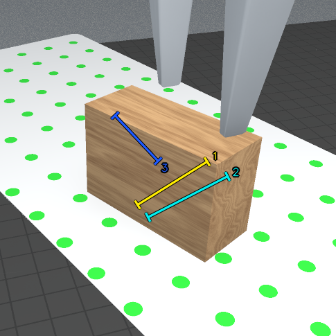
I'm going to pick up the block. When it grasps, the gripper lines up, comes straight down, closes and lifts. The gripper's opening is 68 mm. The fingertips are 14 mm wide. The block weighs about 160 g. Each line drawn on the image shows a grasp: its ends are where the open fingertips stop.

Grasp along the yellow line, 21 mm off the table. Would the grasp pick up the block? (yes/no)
yes
